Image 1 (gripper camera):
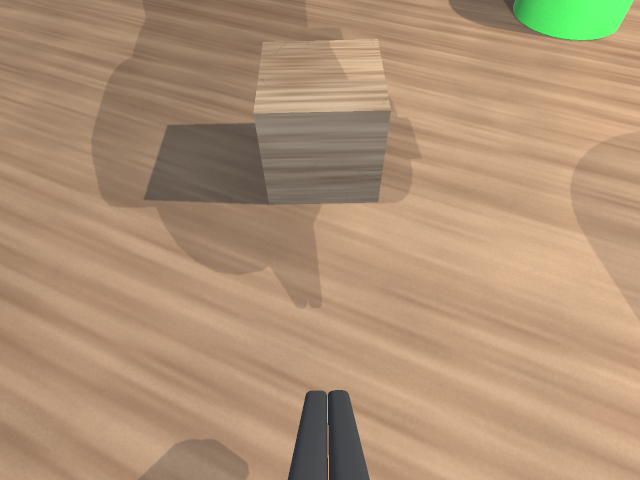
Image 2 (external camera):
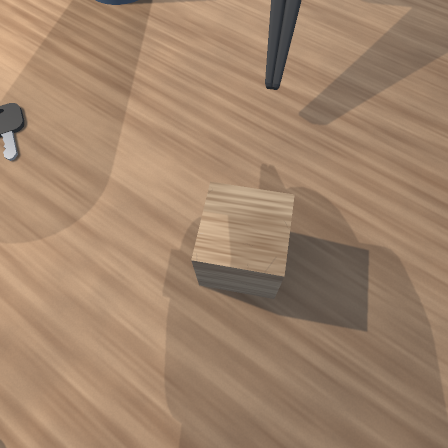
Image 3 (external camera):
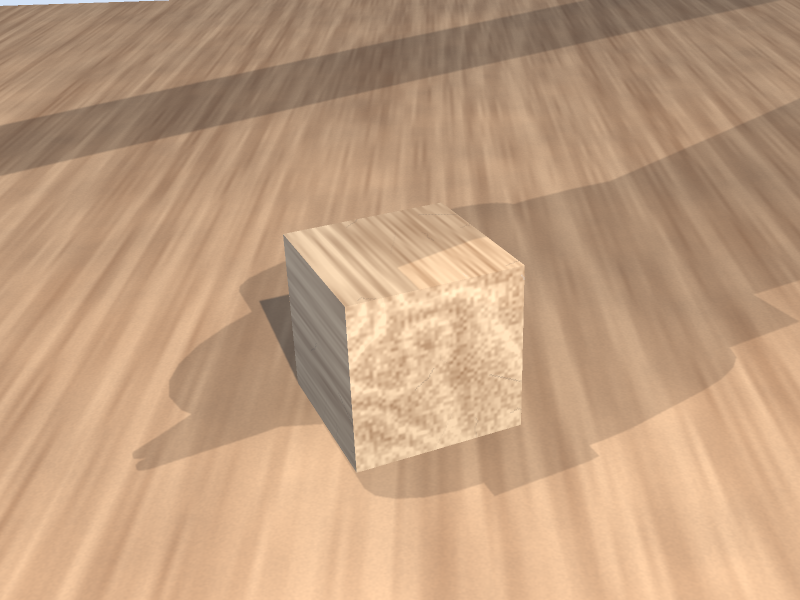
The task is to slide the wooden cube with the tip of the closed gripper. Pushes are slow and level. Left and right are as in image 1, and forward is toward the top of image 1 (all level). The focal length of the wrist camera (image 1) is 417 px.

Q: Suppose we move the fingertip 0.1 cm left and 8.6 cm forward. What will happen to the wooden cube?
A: It slides along with almost no turn.

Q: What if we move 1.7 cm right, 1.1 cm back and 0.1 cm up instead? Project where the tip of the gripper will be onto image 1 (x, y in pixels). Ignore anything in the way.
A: [417, 472]

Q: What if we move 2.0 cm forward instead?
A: [325, 322]
